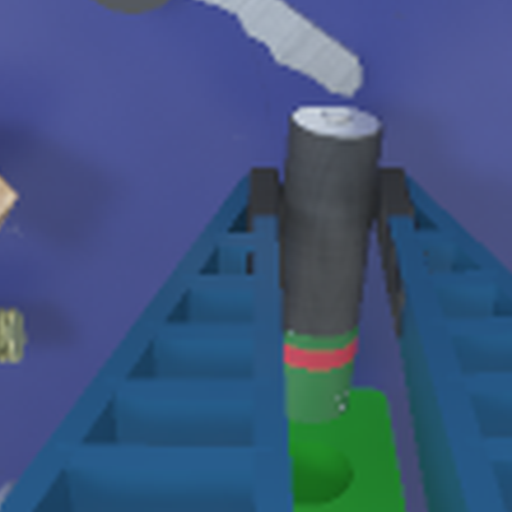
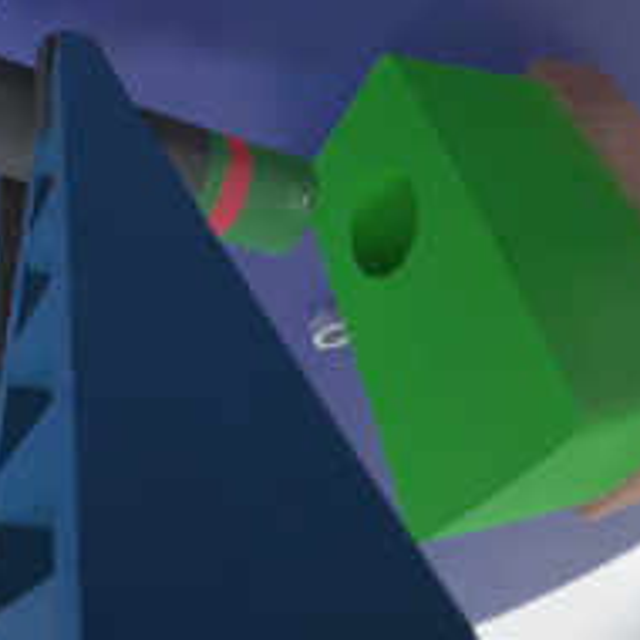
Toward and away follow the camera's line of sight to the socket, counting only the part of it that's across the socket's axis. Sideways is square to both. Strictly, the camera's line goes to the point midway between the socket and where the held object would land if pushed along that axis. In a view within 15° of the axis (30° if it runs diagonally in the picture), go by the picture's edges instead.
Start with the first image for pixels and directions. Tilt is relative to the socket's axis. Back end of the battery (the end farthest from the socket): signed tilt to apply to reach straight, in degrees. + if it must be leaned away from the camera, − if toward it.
-6°

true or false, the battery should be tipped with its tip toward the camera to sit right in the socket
false

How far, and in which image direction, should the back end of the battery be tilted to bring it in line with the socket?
5° to the left

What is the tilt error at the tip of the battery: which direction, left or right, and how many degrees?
Left, 5°

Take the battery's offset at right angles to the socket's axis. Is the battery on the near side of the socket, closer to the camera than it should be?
No
